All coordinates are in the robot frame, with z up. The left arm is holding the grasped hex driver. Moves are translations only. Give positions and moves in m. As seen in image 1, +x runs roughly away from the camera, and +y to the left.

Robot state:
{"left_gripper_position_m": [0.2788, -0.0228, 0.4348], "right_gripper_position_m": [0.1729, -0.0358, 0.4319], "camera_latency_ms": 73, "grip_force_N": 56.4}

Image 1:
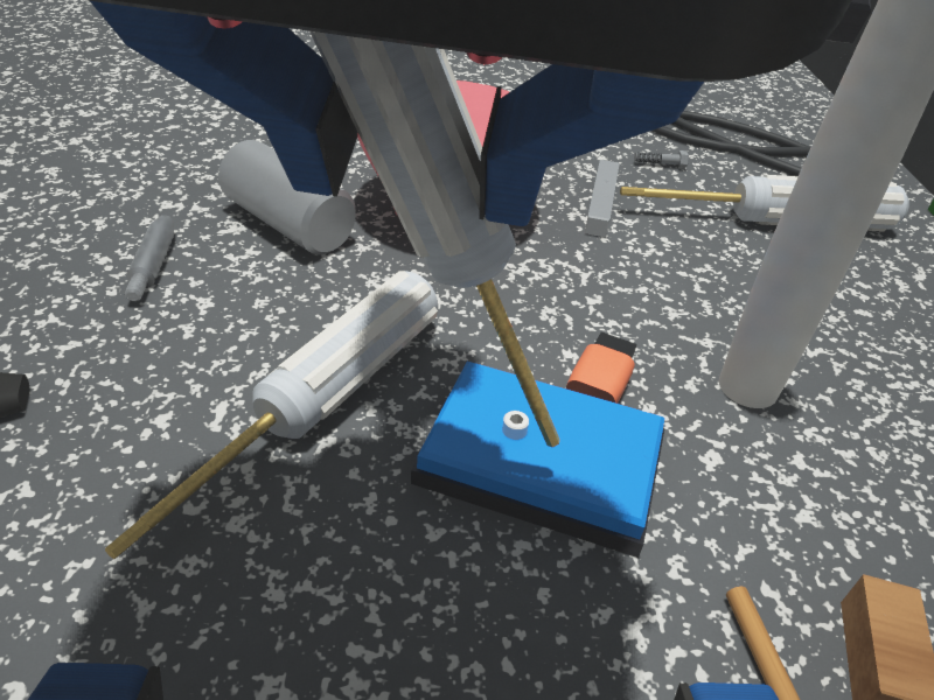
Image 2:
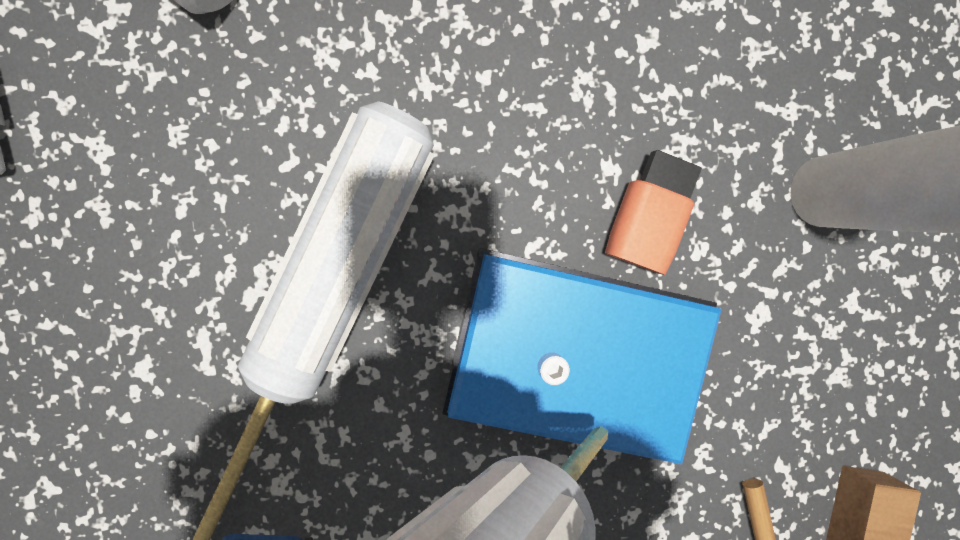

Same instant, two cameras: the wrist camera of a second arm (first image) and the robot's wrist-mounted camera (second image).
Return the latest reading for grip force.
56.4 N

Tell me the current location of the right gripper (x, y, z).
[0.1729, -0.0358, 0.4319]

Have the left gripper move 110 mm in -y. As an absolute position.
[0.2788, -0.1328, 0.4348]
